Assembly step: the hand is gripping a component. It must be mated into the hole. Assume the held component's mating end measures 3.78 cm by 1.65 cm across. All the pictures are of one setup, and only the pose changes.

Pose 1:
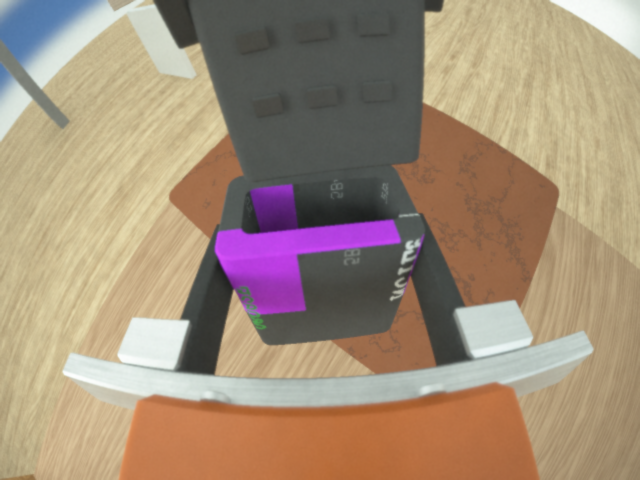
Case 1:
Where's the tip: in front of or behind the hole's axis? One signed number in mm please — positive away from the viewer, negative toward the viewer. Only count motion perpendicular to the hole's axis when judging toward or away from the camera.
+2.0

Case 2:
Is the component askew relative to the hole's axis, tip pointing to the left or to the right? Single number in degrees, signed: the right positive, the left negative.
+5.1

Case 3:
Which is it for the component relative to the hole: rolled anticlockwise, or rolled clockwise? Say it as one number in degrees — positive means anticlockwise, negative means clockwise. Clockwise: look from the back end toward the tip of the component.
-3.8

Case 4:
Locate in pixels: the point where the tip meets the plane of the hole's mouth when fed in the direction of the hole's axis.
(330, 196)

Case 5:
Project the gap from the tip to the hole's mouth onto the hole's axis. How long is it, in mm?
13.0 mm

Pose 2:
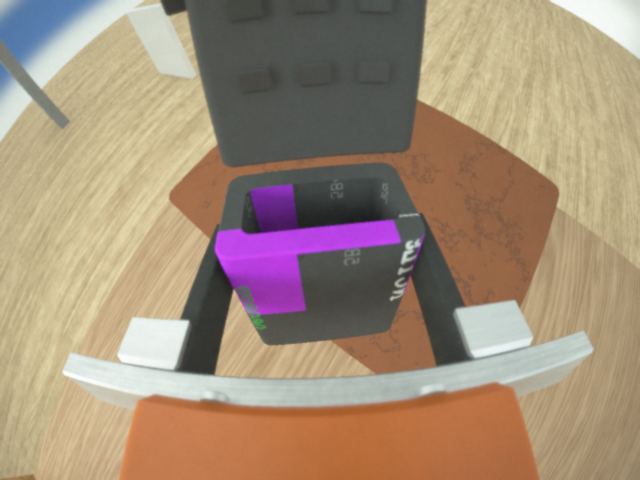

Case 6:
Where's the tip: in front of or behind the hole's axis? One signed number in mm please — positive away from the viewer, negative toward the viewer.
0.0

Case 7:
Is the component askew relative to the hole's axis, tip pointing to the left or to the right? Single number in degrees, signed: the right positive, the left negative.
0.0

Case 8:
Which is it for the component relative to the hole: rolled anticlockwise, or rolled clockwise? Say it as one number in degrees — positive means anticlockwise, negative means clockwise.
0.0

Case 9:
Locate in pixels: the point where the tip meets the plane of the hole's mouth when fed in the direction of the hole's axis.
(318, 202)

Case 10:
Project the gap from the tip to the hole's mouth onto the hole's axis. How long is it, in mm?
17.6 mm

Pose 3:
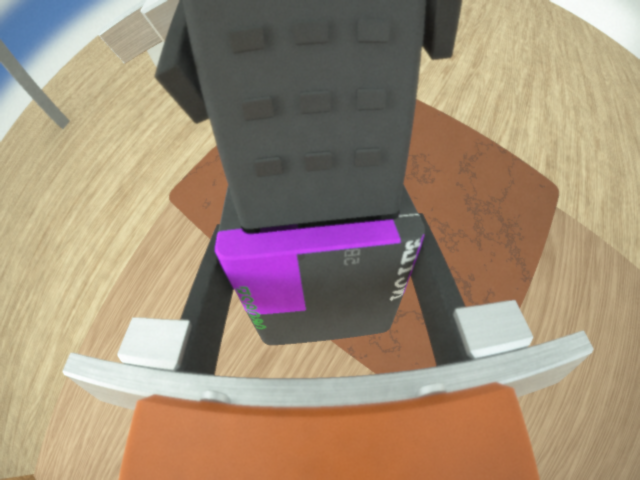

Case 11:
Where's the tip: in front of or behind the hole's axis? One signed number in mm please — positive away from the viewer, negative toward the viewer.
-0.1

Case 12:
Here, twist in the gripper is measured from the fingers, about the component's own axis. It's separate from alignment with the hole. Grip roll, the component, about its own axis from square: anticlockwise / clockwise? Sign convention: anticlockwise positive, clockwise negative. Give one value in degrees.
0.0

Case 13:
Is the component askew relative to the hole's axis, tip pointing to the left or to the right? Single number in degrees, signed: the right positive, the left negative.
+0.2

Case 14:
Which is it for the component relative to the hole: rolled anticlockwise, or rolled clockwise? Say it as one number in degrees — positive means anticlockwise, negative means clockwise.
0.0

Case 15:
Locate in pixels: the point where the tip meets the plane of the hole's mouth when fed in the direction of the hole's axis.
(318, 202)

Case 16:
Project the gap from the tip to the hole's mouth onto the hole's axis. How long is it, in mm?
0.7 mm

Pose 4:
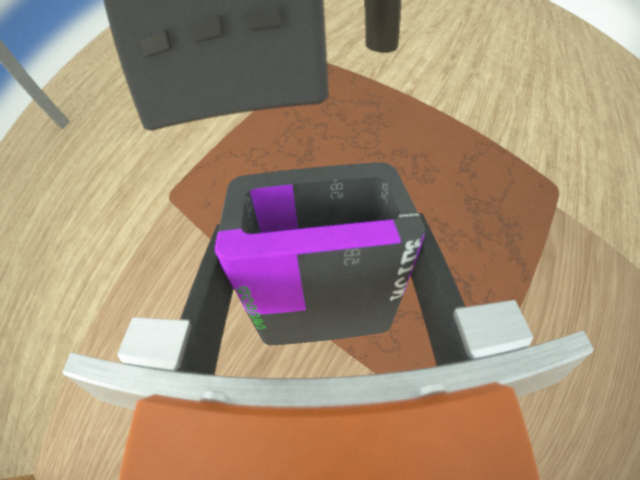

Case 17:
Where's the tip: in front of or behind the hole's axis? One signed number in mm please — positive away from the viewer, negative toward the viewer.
+4.6

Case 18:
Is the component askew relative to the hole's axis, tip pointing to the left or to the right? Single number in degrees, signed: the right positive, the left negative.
+0.9

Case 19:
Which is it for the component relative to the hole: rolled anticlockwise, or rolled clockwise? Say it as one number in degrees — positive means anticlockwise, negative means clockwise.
-3.0

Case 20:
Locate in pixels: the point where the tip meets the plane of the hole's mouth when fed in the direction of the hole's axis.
(257, 200)

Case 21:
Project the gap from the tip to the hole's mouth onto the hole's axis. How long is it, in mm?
27.4 mm

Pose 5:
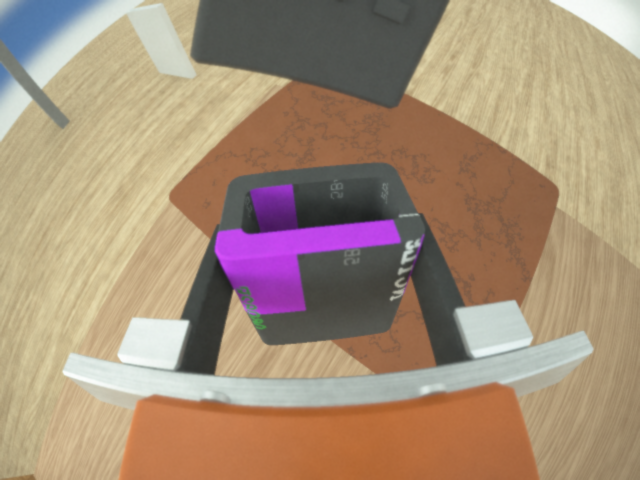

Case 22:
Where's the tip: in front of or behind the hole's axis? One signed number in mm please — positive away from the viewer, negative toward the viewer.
+0.4

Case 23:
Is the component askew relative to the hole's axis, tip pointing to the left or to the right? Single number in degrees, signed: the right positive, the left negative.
-20.4

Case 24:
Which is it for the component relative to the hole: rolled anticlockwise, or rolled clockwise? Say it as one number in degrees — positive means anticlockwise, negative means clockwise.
-0.9

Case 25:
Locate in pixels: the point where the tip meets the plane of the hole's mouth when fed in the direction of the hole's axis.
(308, 202)

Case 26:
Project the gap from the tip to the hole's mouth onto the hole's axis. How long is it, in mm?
33.1 mm

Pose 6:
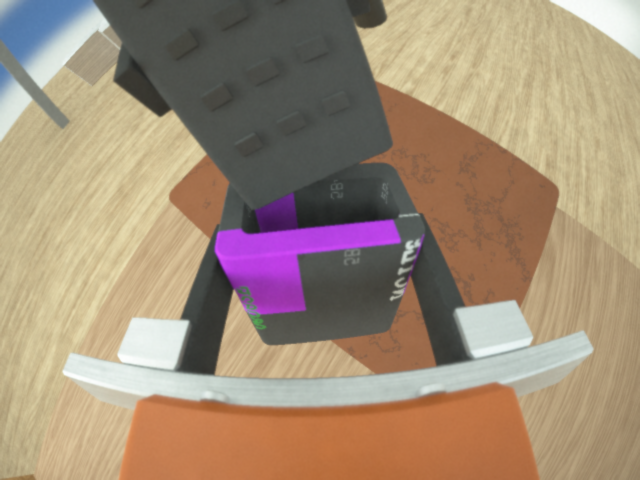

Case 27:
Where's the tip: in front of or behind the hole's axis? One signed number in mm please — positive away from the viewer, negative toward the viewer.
+6.9

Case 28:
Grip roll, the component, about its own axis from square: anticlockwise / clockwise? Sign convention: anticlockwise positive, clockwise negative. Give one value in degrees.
0.0

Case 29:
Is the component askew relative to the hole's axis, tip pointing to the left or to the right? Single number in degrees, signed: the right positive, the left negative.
+19.5

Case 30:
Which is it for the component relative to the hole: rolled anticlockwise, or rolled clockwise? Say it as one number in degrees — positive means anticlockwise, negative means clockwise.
+5.5

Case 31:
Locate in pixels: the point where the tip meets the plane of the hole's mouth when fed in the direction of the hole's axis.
(317, 185)

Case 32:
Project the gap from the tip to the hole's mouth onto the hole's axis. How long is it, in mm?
7.3 mm

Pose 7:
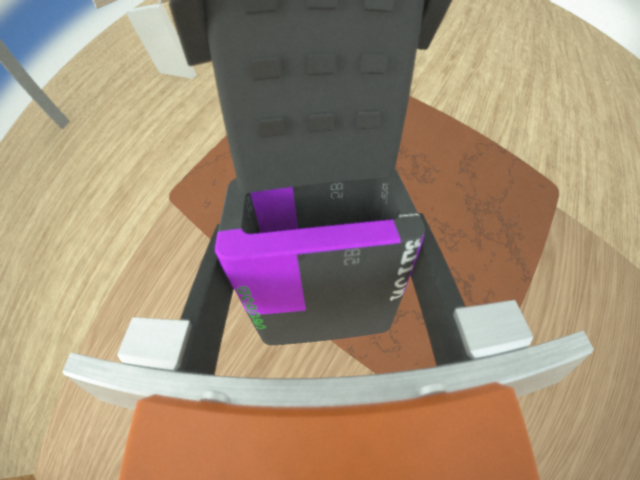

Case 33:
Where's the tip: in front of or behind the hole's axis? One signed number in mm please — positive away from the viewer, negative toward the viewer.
+6.5

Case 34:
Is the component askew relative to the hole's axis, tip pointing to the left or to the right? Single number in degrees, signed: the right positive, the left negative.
-2.3

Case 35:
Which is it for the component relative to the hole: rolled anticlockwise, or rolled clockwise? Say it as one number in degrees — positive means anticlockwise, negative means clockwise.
+3.5

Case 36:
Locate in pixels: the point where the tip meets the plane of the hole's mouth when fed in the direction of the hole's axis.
(316, 186)

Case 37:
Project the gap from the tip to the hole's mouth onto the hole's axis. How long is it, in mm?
6.6 mm

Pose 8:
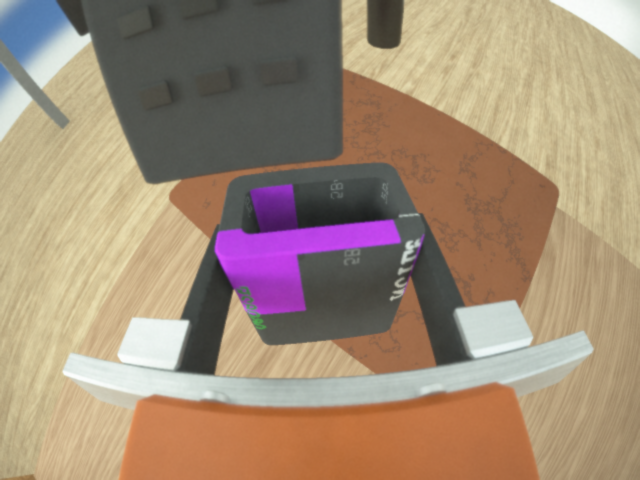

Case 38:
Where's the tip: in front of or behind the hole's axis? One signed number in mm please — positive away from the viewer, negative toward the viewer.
-3.8

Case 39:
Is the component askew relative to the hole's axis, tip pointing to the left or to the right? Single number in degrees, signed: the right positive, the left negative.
0.0

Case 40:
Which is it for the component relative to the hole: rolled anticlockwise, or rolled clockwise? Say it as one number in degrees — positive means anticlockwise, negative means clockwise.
0.0

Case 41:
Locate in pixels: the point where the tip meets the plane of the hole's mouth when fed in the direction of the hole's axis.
(259, 222)

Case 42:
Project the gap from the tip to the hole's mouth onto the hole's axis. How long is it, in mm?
19.9 mm
